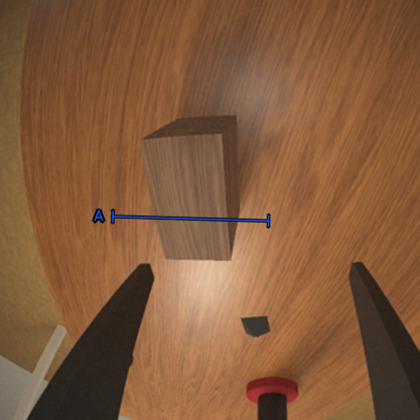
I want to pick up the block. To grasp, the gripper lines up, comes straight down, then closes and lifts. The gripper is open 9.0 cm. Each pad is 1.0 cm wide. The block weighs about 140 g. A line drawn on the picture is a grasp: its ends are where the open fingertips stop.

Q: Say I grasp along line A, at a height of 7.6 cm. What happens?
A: The fingers miss it, and close on air.
